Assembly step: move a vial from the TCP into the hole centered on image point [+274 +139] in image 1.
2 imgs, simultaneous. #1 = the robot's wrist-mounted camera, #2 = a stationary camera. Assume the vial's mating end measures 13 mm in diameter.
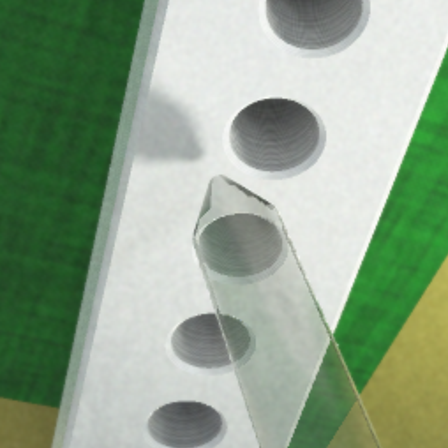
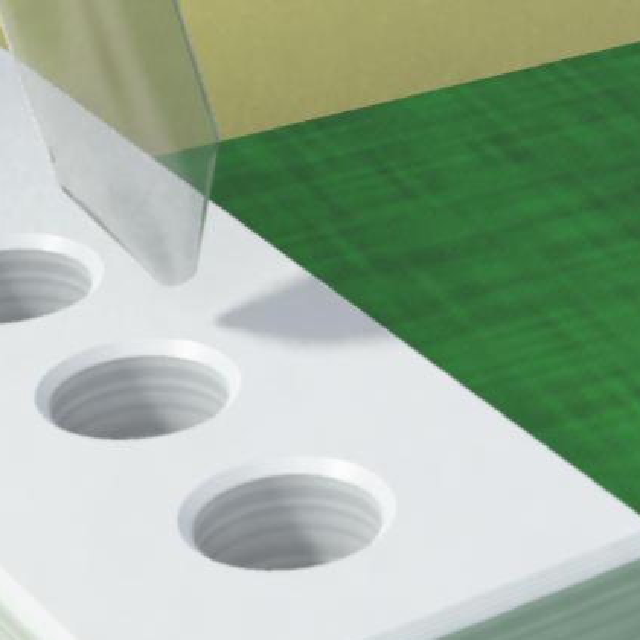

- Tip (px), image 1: (219, 183)
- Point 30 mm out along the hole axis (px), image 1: (287, 274)
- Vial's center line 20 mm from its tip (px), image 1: (252, 271)
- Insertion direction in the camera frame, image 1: [-0.12, -0.59, 0.80]
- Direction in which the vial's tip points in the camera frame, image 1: [-0.33, -0.57, 0.75]
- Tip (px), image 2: (176, 273)
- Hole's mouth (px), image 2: (137, 388)
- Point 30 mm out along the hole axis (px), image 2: (93, 26)
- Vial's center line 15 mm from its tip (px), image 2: (124, 116)
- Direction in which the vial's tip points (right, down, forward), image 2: [0.16, 0.73, 0.66]
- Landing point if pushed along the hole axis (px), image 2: (182, 328)
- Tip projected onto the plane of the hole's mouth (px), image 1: (218, 163)
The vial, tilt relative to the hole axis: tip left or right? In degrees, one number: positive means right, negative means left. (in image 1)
-12
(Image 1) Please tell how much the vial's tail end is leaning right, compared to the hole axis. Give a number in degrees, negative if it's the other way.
12
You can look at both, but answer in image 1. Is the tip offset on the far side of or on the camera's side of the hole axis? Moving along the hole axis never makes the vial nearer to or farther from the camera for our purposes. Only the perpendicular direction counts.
Far side
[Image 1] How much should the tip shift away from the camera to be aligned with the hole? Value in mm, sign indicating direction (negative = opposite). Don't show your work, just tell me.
-4
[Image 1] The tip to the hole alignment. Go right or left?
Right
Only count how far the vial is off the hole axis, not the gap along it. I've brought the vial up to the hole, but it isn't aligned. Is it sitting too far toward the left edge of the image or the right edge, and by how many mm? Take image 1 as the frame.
The left edge, 9 mm
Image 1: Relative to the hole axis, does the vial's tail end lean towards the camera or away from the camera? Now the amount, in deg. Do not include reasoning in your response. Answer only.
1 degree away
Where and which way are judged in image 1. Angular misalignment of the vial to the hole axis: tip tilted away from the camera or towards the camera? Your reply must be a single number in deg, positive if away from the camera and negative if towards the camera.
-1
